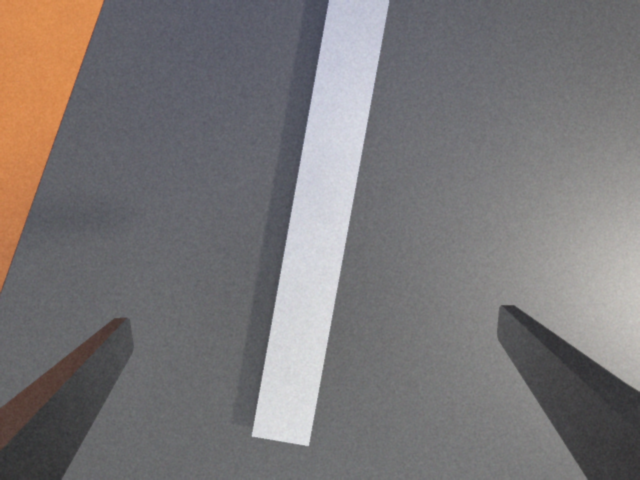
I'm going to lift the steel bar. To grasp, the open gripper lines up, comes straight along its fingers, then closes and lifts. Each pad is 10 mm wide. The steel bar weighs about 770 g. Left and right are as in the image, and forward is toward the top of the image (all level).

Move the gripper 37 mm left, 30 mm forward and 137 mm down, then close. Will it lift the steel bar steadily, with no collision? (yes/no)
no
